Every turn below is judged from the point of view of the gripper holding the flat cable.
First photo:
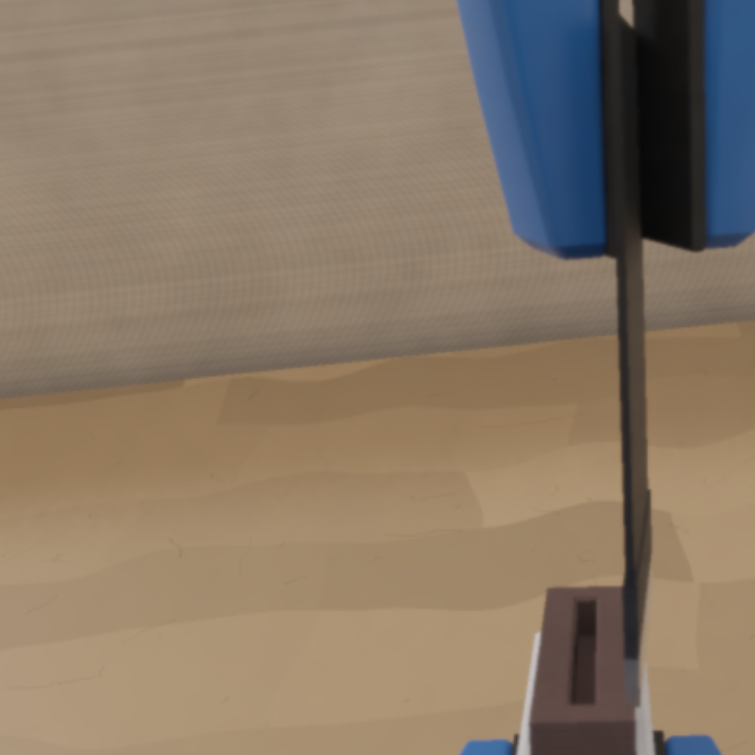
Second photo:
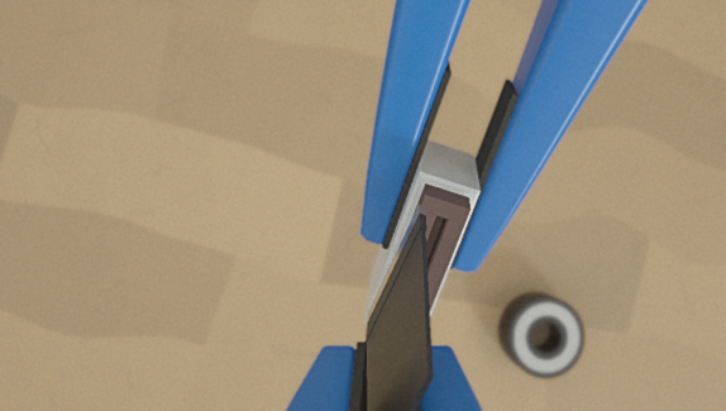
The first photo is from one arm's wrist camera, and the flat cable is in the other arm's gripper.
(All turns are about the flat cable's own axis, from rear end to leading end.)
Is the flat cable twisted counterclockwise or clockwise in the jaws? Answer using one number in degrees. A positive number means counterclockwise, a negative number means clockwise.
-24
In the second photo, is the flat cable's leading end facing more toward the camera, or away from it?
away
